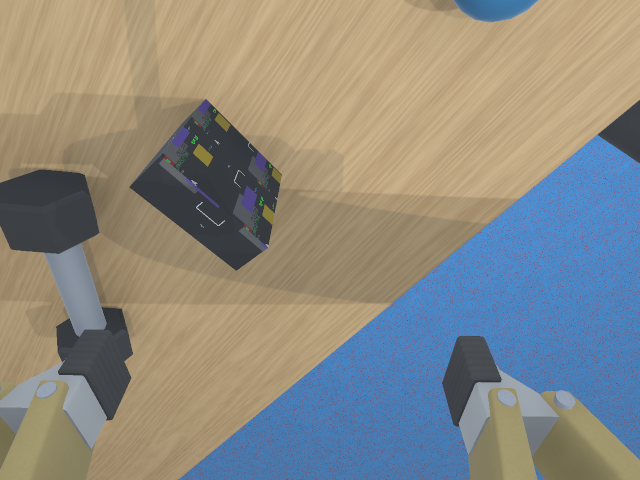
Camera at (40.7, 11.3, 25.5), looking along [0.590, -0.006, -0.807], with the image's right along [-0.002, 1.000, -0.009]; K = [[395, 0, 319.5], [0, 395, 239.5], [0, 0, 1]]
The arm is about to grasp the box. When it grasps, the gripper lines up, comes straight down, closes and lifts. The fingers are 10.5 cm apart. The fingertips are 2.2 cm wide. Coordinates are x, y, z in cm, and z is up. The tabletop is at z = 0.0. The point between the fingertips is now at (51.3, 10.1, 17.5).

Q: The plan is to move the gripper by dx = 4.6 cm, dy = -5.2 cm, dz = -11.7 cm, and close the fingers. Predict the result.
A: It slips out as the fingers close.

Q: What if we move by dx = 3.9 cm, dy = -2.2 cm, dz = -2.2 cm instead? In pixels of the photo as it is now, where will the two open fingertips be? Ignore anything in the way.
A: (119, 369) and (366, 373)

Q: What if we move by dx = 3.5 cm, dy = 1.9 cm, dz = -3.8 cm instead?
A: (221, 333) and (454, 337)
